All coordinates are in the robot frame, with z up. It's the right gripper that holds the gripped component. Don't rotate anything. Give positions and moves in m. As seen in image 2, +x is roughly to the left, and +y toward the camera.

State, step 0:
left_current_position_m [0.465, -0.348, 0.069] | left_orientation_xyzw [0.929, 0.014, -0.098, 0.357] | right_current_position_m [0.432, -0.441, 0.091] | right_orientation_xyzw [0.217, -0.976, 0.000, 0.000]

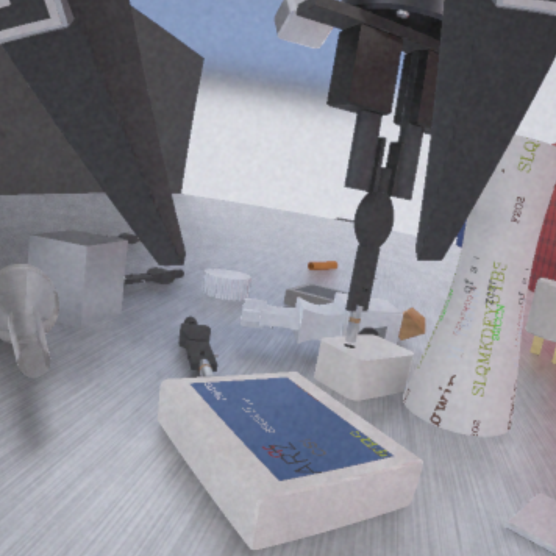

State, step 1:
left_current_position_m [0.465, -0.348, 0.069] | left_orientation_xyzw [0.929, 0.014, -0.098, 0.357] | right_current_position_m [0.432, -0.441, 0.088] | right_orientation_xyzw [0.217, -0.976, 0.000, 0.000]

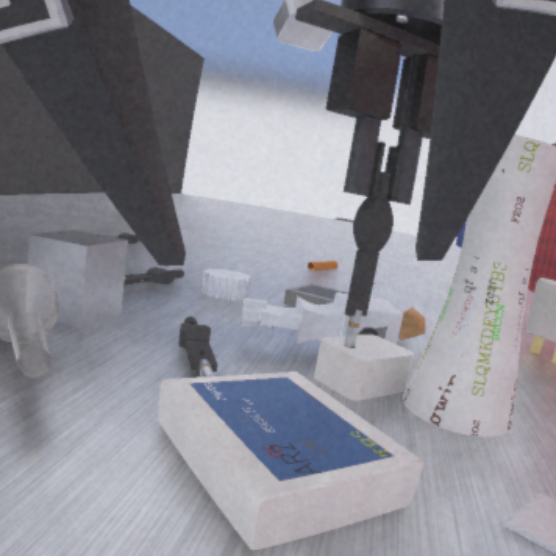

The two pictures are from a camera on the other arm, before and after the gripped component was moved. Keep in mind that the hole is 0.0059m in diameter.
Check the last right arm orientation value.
[0.217, -0.976, 0.000, 0.000]
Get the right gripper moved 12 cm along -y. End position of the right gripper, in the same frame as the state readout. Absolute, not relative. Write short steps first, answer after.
Now at [0.432, -0.441, 0.088]
Move by [0.000, -0.120, 0.000]
x: 0.432 + 0.000 = 0.432
y: -0.441 - 0.120 = -0.561
z: 0.088 + 0.000 = 0.088
So: [0.432, -0.561, 0.088]
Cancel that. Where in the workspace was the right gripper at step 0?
[0.432, -0.441, 0.091]
